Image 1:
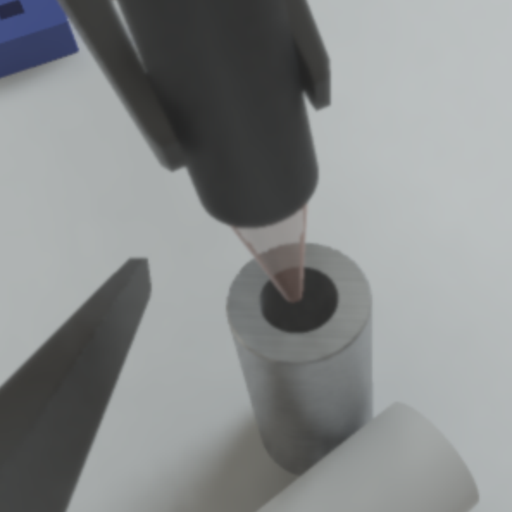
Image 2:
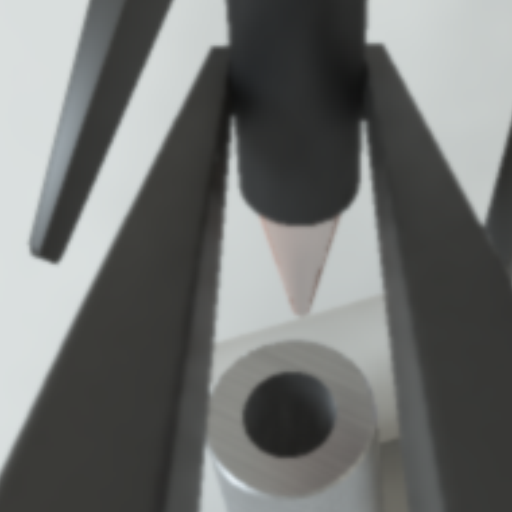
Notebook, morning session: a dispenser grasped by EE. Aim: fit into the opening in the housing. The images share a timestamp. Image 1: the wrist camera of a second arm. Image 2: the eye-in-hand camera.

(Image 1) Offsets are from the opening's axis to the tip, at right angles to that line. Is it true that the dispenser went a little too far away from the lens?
No
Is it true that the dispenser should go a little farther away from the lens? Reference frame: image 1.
Yes
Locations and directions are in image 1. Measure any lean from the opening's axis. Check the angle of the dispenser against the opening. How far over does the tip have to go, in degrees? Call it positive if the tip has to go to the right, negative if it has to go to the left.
-5°
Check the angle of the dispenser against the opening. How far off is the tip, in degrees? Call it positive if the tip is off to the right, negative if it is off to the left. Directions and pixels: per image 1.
+5°
